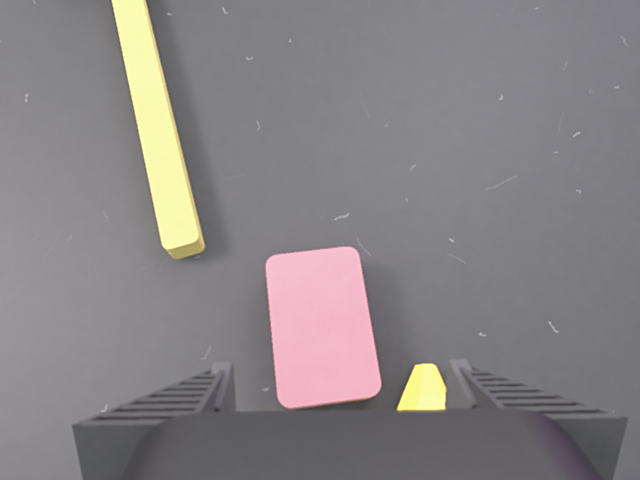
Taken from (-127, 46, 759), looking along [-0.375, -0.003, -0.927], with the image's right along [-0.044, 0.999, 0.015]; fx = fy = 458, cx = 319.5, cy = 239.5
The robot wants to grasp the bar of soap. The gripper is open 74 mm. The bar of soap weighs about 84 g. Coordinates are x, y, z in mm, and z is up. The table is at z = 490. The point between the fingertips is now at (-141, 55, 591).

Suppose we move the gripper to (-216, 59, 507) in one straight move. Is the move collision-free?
No
